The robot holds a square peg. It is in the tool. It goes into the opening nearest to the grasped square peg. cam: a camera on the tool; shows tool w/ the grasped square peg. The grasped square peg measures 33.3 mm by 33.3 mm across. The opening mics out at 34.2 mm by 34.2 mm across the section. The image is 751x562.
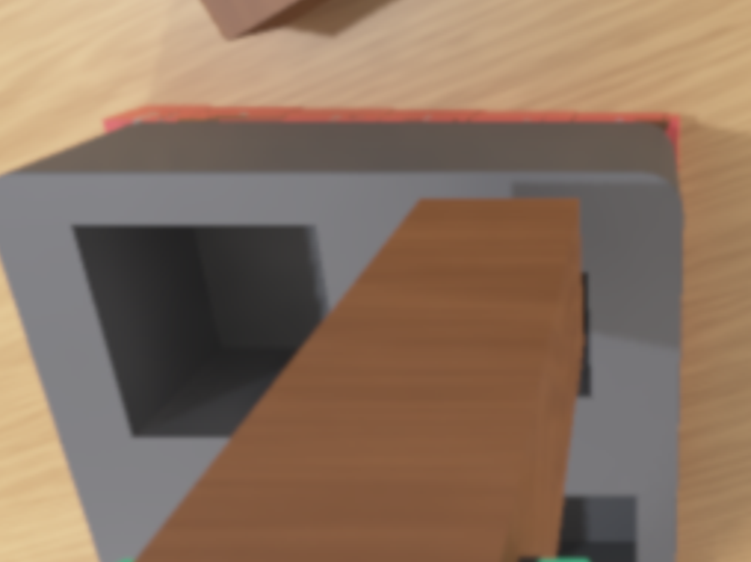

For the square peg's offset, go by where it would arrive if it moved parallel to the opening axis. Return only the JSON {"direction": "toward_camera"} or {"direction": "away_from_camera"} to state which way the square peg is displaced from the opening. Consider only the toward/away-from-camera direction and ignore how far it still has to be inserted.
{"direction": "toward_camera"}
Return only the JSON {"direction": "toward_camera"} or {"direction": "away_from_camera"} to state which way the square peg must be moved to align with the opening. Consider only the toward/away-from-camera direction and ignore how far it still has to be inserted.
{"direction": "away_from_camera"}
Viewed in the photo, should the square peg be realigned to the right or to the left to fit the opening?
Right
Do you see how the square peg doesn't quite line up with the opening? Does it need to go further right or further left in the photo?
It needs to go further right.
